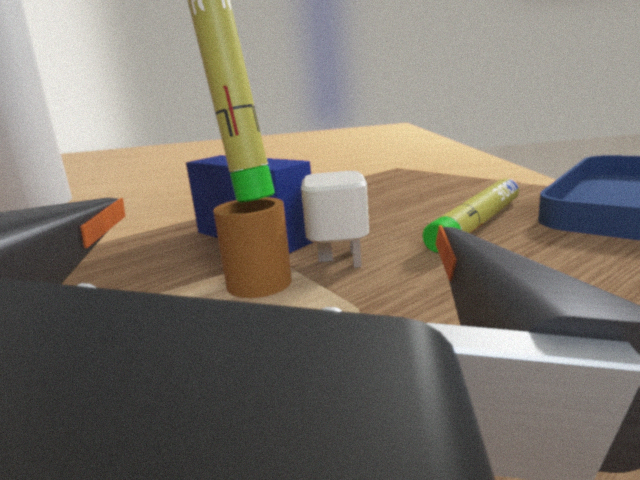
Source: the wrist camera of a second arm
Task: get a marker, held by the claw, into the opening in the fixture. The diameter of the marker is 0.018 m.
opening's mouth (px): (248, 206)
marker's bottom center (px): (256, 198)
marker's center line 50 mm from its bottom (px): (230, 89)
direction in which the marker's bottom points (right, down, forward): [0.21, 0.96, 0.17]
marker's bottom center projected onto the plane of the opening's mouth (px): (257, 205)
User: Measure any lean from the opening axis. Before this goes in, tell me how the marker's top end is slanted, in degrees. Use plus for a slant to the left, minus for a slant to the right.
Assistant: +5.8°
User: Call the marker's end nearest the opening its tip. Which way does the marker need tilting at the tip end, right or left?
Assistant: Left
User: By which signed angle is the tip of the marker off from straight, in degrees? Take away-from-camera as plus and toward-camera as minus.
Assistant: -9.5°
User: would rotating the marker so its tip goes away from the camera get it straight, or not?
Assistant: yes
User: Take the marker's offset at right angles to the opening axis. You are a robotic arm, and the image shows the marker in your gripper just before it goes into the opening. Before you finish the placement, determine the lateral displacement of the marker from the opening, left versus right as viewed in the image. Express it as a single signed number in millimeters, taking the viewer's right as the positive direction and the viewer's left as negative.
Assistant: +3.9 mm
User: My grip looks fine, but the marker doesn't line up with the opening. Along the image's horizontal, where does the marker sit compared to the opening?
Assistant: To the right of it.
